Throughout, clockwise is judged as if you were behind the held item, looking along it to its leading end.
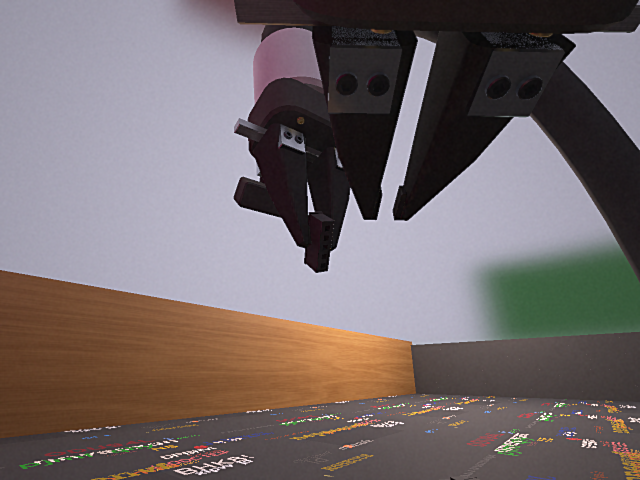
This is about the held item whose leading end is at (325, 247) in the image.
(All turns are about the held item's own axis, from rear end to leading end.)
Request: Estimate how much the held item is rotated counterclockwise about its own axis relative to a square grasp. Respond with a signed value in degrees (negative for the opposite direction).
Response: -16
